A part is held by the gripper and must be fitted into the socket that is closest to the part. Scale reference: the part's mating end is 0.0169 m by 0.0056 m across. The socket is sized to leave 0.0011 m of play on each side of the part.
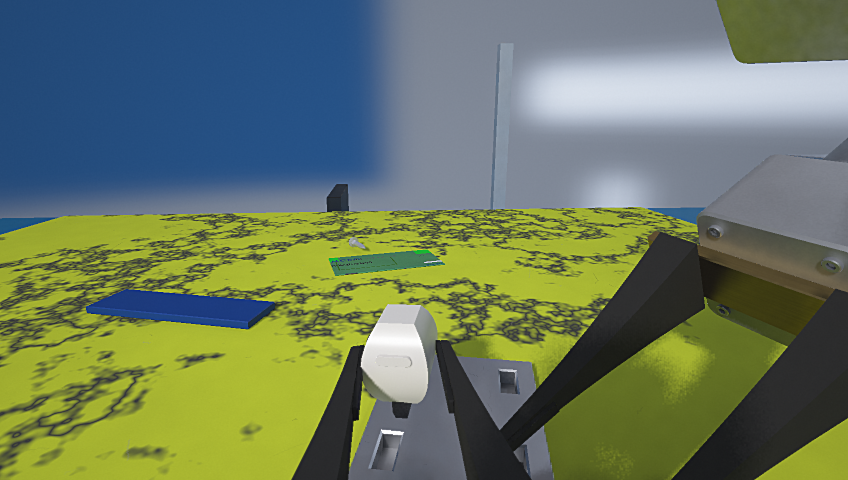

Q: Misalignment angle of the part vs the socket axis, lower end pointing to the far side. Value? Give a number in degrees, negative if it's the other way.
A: -0.4
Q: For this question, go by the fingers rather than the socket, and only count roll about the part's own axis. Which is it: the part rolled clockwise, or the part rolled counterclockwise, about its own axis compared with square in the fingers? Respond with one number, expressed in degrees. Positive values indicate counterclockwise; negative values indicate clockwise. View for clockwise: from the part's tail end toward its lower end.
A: -12.6
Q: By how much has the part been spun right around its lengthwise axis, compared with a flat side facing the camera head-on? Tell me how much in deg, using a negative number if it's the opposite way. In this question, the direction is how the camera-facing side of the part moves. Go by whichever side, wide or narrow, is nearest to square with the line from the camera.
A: -12.4
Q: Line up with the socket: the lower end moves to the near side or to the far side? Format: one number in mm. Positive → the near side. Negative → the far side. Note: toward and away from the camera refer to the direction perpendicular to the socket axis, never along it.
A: 1.2
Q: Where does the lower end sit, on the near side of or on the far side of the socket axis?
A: far side
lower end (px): (404, 406)
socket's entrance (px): (387, 449)
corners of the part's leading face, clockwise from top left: (402, 396), (413, 396), (407, 418), (395, 417)
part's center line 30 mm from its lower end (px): (401, 334)
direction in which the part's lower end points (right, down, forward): [0.04, 0.97, 0.25]
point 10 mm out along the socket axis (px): (386, 427)
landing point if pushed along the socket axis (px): (405, 446)
